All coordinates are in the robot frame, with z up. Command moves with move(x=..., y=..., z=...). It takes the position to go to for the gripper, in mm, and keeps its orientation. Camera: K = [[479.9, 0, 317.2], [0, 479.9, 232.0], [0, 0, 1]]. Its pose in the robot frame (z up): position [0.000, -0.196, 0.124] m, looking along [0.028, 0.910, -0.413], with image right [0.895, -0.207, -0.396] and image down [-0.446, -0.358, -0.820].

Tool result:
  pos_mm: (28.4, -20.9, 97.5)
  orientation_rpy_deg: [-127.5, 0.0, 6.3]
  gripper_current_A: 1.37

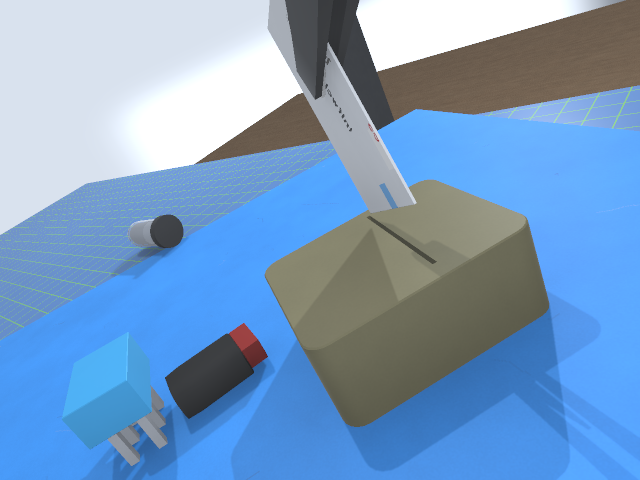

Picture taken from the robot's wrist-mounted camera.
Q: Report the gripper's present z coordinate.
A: 97.5 mm

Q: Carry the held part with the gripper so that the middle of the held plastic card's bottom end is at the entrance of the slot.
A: move(x=27.7, y=-16.7, z=84.0)

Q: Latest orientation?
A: [-127.5, 0.0, 6.3]

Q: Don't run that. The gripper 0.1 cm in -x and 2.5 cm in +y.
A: move(x=27.4, y=4.1, z=97.5)
